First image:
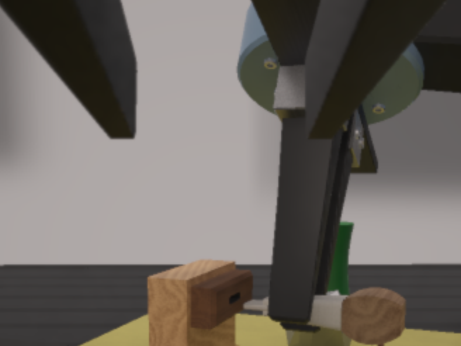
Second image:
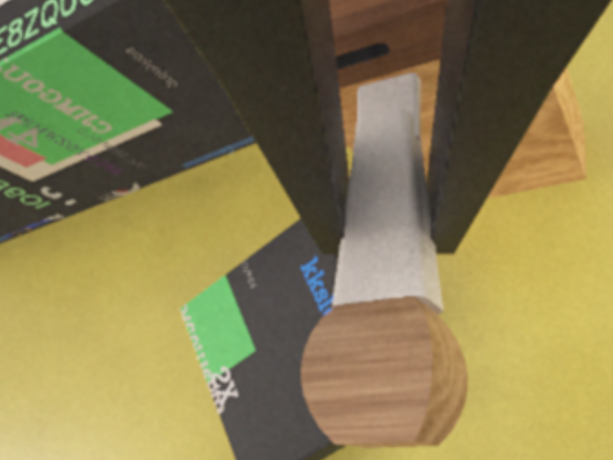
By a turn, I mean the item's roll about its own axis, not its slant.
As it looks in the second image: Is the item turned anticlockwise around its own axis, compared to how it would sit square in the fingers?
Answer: Yes
